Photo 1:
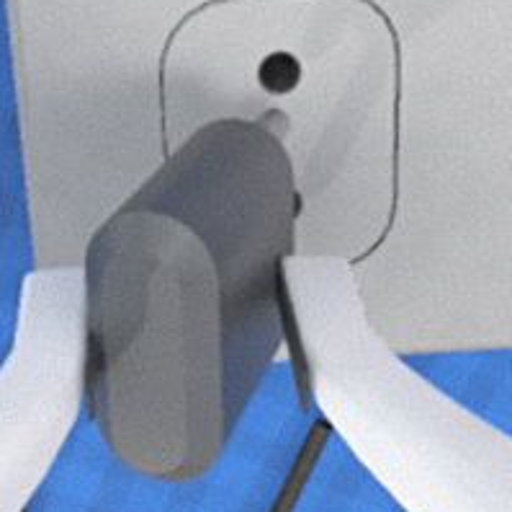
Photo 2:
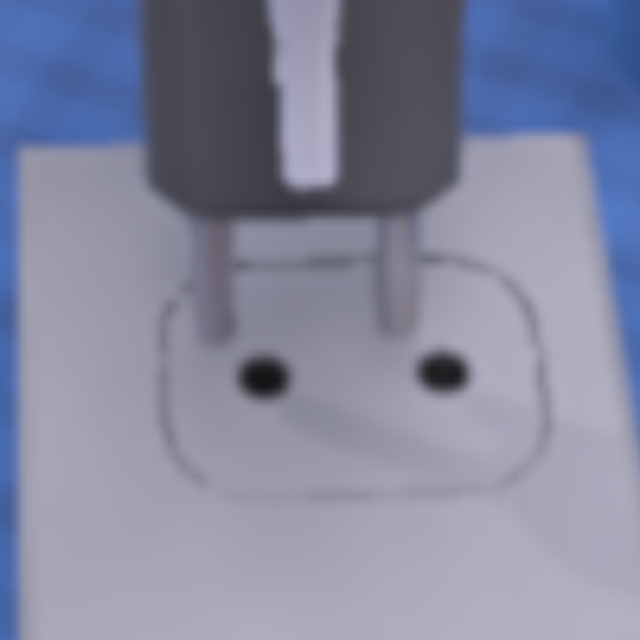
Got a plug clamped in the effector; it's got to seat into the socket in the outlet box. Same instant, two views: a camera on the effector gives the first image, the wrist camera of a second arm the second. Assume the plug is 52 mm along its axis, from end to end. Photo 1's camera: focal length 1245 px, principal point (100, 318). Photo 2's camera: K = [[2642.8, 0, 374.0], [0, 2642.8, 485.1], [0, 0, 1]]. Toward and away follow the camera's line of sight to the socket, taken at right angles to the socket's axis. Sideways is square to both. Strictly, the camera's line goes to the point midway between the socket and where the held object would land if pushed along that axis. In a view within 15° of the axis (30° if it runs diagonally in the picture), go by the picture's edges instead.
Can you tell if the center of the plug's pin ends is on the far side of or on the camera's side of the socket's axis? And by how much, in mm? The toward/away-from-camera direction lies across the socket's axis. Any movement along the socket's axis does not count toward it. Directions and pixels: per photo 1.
4.6 mm to the far side
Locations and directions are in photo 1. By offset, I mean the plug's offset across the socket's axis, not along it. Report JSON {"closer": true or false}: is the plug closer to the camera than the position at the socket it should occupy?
{"closer": false}
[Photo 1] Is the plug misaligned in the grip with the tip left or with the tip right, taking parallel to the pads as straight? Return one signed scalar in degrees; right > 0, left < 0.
21
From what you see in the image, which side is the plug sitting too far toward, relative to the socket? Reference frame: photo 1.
The left
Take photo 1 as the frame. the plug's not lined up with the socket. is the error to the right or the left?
to the left
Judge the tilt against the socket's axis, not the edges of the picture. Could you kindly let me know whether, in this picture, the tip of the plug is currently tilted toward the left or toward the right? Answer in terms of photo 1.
The tip is tilted toward the right.
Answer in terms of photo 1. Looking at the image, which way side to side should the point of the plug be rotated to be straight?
Left
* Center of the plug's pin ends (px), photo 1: (276, 189)
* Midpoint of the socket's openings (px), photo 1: (280, 140)
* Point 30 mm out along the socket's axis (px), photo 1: (309, 219)
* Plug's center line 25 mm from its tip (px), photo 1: (221, 263)
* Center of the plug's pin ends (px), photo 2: (305, 335)
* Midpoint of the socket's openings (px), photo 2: (353, 374)
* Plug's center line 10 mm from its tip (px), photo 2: (304, 249)
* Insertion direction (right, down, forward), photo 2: [-0.05, 0.60, 0.80]
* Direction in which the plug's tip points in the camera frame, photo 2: [0.00, 0.85, 0.53]
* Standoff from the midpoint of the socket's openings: 5.2 mm
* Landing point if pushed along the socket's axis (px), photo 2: (304, 367)
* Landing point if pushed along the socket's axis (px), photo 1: (272, 176)
